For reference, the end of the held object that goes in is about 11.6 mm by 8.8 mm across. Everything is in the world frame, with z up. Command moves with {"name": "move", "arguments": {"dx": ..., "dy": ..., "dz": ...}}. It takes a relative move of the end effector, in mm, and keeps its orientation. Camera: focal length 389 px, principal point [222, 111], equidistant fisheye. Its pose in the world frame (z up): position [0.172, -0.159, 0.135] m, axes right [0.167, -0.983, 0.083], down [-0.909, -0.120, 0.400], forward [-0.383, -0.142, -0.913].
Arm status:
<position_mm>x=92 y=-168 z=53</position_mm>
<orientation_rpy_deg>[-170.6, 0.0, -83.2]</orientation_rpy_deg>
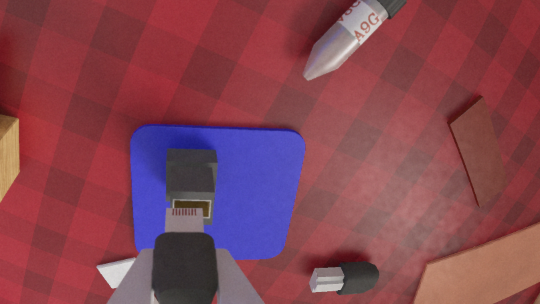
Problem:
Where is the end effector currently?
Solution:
x=92 y=-168 z=53
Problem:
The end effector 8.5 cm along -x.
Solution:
{"name": "move", "arguments": {"dx": -85, "dy": 0, "dz": 0}}
